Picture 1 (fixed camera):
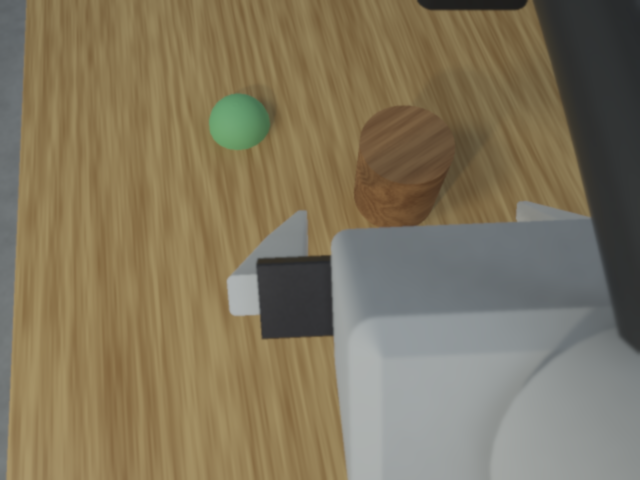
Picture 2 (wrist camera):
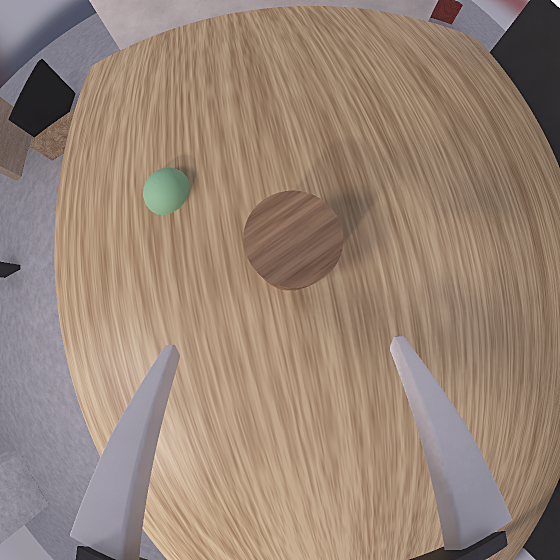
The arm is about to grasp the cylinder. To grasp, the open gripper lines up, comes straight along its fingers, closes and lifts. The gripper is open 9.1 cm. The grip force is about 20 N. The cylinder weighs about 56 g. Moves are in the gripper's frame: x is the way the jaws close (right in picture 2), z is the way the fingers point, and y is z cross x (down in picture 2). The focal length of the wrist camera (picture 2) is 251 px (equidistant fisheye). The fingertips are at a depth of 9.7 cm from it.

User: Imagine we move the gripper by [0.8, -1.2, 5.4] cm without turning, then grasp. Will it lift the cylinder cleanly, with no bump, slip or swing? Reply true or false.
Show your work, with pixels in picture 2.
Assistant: Open fingertips: [212, 258] and [375, 252]
Their height above the table: 3.5 cm
Way in: clear.
The fingers overlap it by 2.5 cm from their tips.
Width at the pads: 4.7 cm
Once gripped, the pads press on it about 10° from head-on.
Weight: about 56 g
Center of mass: [291, 247]
The pads can hold that.
Answer: true

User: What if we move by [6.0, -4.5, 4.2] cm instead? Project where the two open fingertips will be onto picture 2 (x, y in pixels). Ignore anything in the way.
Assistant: [313, 203] and [473, 212]

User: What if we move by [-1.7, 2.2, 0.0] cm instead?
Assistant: [160, 374] and [345, 374]
